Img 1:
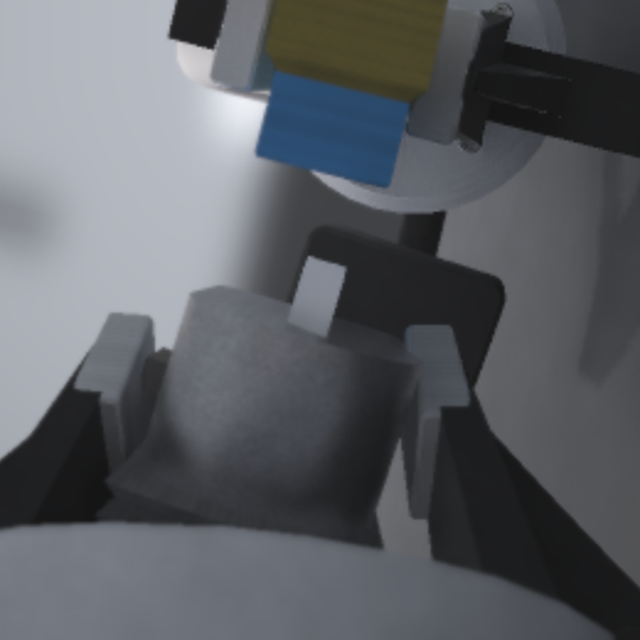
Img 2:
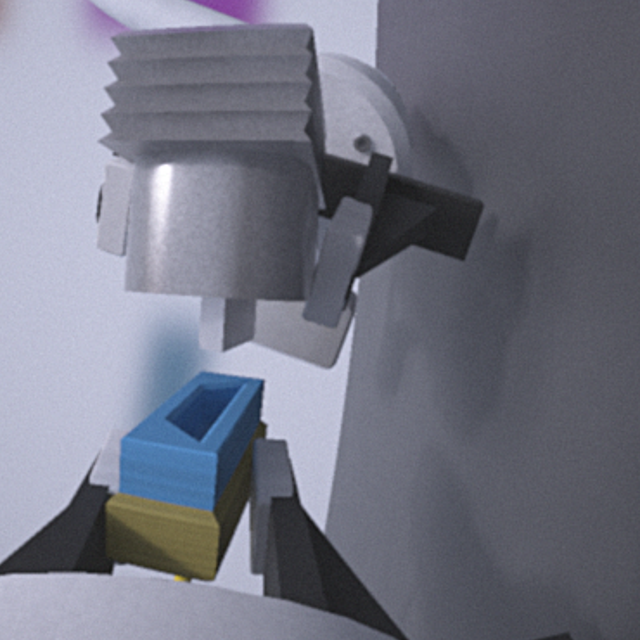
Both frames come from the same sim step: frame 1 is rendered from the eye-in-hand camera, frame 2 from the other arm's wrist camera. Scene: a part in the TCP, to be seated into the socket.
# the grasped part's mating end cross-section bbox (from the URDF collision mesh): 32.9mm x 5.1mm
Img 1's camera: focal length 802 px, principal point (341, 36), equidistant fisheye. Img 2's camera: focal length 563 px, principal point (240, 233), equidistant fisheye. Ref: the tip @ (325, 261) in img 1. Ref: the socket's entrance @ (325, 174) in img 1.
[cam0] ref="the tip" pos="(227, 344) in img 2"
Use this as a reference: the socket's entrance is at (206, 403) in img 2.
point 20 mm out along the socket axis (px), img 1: (291, 310)
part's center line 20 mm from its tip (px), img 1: (285, 394)
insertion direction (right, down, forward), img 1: [0.24, -0.96, 0.17]
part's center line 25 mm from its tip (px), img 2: (234, 211)
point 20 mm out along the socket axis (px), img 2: (215, 300)
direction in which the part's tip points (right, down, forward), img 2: [-0.06, 0.99, -0.11]
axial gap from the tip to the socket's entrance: 1.20 cm
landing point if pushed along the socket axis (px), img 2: (222, 405)
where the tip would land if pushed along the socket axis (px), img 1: (346, 179)
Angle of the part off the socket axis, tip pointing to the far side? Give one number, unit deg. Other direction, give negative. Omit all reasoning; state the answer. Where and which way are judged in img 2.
-6
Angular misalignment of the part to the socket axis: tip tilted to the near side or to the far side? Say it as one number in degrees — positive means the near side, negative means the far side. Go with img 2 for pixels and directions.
6
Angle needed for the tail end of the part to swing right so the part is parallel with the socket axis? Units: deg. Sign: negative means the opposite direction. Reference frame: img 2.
1
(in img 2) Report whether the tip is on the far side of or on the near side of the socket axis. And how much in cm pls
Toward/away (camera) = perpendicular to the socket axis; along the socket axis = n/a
0.06 cm to the near side
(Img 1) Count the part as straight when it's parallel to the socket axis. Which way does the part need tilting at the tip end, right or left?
Left
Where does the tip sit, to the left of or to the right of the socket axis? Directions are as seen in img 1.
right
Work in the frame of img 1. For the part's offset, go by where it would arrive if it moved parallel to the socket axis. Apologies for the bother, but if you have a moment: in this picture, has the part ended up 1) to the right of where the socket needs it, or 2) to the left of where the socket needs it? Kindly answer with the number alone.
1
